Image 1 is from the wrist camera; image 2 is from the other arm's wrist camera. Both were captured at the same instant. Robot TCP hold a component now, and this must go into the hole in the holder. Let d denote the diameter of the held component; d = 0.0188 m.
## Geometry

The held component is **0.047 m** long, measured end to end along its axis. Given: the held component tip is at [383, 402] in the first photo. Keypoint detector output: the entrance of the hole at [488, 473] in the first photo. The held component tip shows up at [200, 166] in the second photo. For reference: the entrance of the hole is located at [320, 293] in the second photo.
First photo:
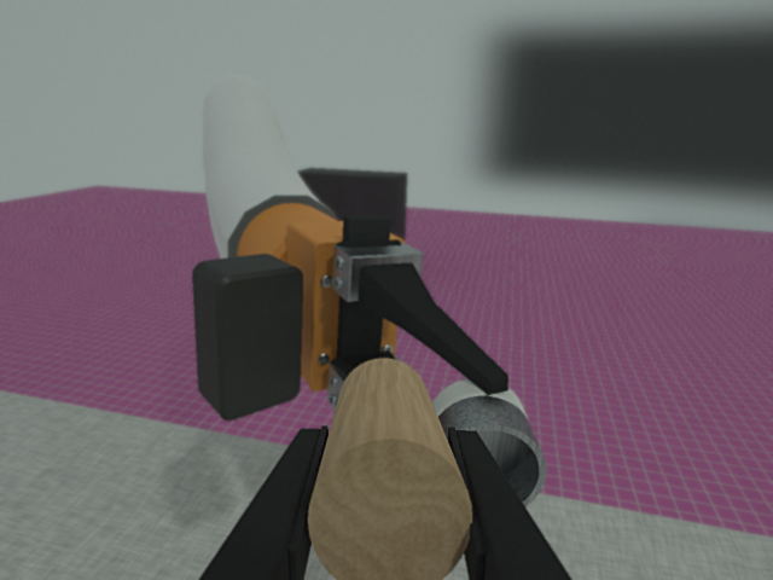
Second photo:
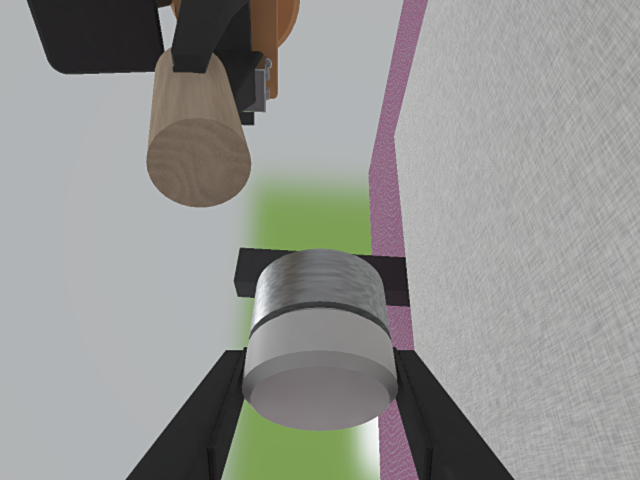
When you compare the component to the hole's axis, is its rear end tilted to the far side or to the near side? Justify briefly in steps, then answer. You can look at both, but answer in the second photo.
Tip at [200, 166]
30 mm back along its center line: [194, 104]
If it were straight, that would be at [227, 98]
The difference has a component of 10.2 px to the far side
At about 3.93 px/mm, that's 10.2 / 3.93 = 2.6 mm
Its rear end leans asin(2.6 / 30) = 5° that way, so its tip points to the near side
Answer: far side

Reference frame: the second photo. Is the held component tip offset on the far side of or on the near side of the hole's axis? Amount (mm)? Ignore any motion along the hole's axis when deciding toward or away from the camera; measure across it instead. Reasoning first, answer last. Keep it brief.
The second photo: tip at [200, 166], hole at [320, 293]
The first photo: tip at [383, 402], hole at [488, 473]
Let g be the gap along the axis, d the offset away from the second photo's camera, and s the offset to the right in the second photo
s ≈ -27.1 mm
In the second photo it looks 23.6 mm out along the axis: 0.77 g - 0.62 d - 0.13 s = 23.6
In the first photo it looks -17.7 mm across the axis (right is positive): 0.99 d - 0.14 s = -17.7
Solving: g = 8.6 mm, d = -21.7 mm
Answer: near side, 21.7 mm

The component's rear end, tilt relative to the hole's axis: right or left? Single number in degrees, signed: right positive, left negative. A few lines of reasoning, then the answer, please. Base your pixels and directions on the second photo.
Tip at [200, 166]
30 mm back along its center line: [194, 104]
If it were straight, that would be at [227, 98]
The difference has a component of 32.6 px left
At about 4.3 px/mm, that's 32.6 / 4.3 = 7.6 mm
Its rear end leans asin(7.6 / 30) = 15° that way, so its tip points right
Answer: -15
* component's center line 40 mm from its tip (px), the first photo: [389, 492]
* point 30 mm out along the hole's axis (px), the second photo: [320, 207]
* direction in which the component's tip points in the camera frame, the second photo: [0.27, 0.63, -0.73]
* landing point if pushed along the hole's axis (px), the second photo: [189, 194]
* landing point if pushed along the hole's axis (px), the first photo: [385, 382]
